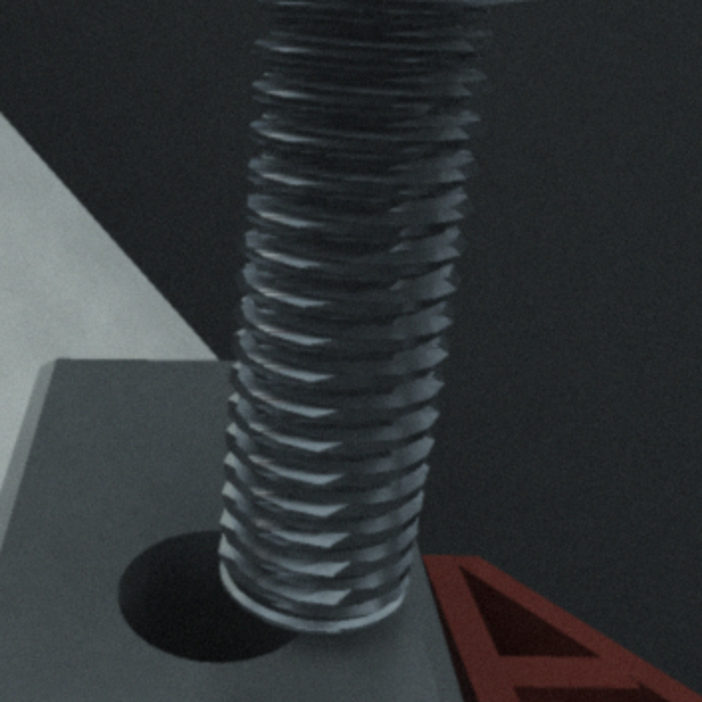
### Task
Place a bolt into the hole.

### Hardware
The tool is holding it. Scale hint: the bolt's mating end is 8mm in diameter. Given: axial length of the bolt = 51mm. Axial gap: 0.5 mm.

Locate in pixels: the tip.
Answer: (311, 579)

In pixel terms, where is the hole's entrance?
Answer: (216, 591)

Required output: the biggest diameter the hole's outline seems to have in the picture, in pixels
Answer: 197 px

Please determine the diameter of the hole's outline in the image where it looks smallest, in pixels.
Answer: 131 px

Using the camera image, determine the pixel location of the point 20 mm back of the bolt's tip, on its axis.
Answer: (369, 70)

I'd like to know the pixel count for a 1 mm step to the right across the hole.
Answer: 24.0

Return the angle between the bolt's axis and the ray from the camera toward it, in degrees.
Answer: 55°

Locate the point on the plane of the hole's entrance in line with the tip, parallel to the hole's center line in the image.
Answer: (311, 588)

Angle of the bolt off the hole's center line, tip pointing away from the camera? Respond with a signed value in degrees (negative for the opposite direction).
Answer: -5

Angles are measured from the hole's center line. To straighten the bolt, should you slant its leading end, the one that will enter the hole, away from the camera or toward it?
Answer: away

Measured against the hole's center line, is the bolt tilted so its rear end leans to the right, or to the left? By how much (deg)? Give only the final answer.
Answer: right, 1°

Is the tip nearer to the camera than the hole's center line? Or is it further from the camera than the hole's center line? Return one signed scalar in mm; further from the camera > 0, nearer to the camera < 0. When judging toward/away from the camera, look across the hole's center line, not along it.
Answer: 0.6
